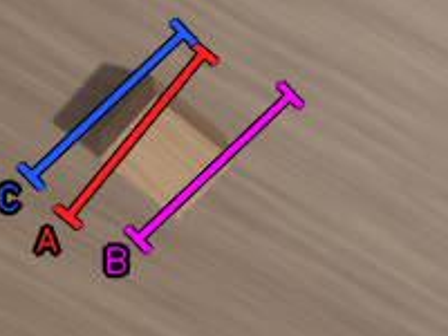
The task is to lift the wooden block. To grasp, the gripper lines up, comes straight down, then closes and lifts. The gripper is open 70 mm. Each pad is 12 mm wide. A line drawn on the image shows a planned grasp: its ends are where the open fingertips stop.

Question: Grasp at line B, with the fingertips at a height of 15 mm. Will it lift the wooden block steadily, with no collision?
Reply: Yes.
